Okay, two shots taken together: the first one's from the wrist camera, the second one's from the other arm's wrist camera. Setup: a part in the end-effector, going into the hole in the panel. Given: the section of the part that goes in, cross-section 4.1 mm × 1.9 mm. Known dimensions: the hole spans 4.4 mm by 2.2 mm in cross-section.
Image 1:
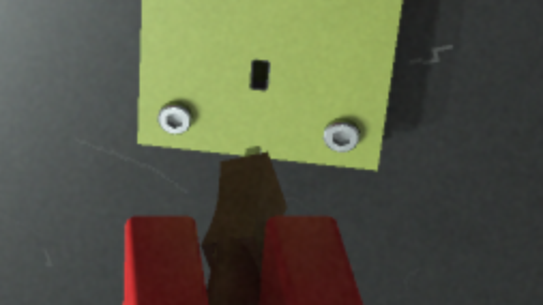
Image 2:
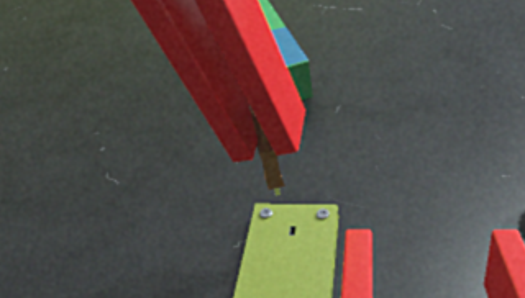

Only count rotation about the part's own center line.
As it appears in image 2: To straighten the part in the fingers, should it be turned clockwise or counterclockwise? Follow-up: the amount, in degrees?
21° clockwise
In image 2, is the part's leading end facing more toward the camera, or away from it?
Away
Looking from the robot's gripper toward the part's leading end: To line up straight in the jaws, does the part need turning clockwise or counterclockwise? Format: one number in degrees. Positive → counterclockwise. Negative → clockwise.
-21
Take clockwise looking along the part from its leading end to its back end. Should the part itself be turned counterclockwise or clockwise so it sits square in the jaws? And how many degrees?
21° counterclockwise
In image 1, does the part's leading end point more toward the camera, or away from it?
Away
